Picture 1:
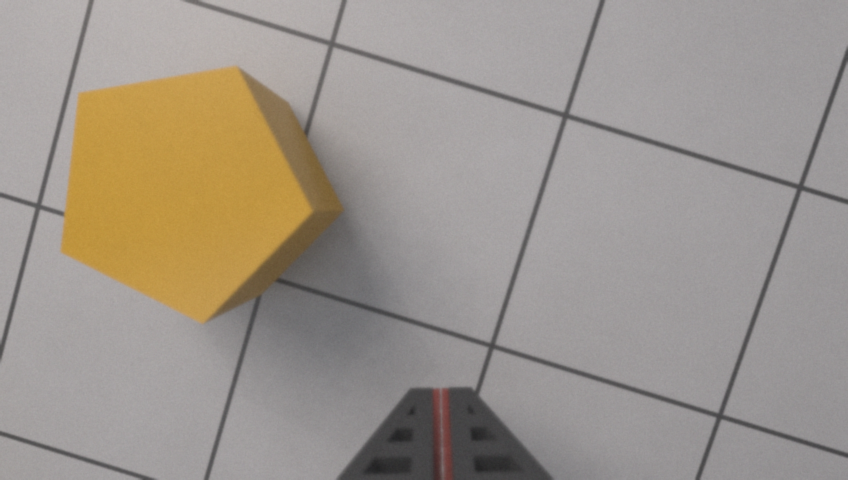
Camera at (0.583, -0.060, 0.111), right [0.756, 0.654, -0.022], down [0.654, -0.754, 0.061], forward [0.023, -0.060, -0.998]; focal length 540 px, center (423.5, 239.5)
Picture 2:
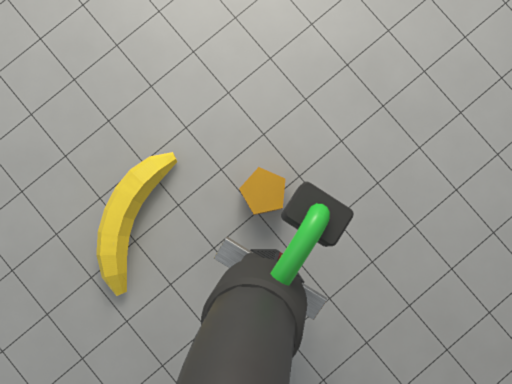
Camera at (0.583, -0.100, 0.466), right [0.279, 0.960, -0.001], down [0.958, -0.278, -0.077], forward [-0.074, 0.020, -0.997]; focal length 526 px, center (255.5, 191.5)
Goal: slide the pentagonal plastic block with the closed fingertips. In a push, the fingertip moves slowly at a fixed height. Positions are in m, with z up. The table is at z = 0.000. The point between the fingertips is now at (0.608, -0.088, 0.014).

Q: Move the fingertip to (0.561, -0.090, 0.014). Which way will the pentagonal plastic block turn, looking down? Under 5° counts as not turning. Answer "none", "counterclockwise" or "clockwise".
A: clockwise
